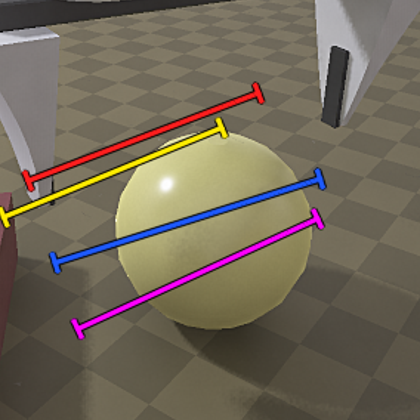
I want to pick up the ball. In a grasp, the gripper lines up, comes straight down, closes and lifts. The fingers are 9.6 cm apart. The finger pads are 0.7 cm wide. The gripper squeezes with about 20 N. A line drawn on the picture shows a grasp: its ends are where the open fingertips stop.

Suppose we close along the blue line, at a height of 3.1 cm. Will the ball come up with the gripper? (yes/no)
yes
